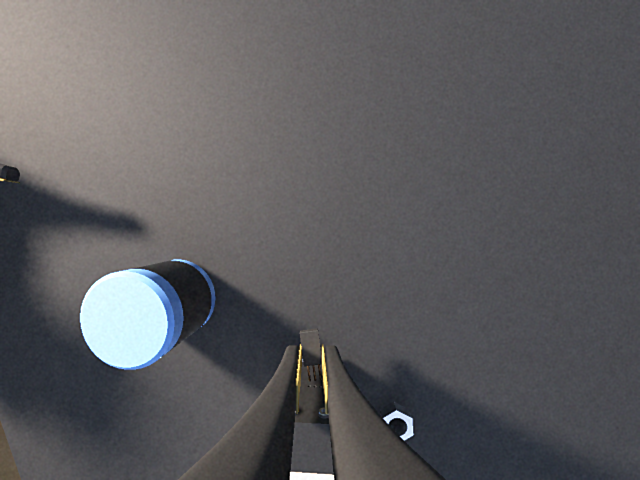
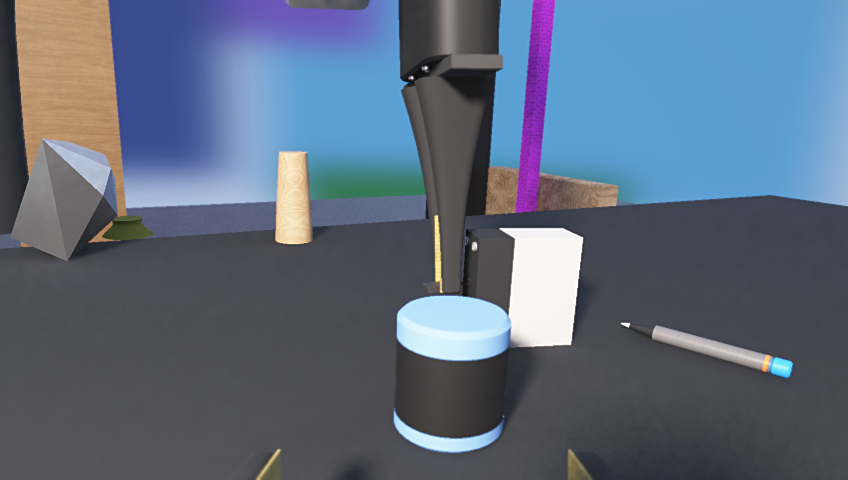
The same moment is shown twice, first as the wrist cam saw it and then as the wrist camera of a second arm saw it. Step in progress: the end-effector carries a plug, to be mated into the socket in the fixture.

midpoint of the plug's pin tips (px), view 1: x=315, y=380
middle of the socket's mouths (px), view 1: x=314, y=386
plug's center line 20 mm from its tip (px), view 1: x=309, y=337
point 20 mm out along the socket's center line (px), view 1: x=314, y=343
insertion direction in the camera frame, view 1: [0.00, 1.00, 0.04]
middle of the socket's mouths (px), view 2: x=469, y=278
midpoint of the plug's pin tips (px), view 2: x=465, y=282
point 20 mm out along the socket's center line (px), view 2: x=433, y=279
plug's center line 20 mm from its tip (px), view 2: x=431, y=287
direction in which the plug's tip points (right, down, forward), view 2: [0.94, -0.10, 0.33]
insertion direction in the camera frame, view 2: [0.98, -0.01, 0.22]
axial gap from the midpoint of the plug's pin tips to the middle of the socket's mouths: 1.6 mm
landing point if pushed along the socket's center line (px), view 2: x=468, y=282
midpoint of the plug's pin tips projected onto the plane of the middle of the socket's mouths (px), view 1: x=315, y=383
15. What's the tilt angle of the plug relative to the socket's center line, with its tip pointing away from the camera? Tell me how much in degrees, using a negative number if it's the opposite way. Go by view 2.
+6
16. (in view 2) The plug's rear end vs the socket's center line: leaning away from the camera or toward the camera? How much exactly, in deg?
toward, 6°
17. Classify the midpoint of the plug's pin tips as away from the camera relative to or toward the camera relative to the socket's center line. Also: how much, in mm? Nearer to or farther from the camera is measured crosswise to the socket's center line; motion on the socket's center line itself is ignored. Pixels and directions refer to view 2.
away, 0.7 mm
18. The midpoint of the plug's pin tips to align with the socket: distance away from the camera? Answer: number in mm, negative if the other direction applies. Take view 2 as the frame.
-0.7
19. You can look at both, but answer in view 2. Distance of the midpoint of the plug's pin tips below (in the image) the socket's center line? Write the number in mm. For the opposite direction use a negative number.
+2.3
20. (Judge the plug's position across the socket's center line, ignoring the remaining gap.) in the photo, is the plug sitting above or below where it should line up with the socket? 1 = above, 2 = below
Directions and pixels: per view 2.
2
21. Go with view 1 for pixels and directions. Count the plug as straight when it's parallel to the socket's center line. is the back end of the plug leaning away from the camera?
yes
